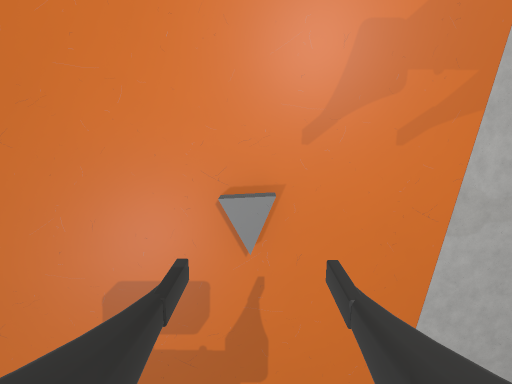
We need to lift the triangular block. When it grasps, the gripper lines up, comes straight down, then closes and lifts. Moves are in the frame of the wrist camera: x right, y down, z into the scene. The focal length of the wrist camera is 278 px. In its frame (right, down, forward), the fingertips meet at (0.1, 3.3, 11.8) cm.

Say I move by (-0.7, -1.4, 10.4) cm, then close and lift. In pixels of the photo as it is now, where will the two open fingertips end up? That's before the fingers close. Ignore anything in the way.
(212, 215) and (284, 216)

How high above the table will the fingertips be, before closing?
1.3 cm

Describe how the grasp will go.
It's held firmly, and lifts cleanly.
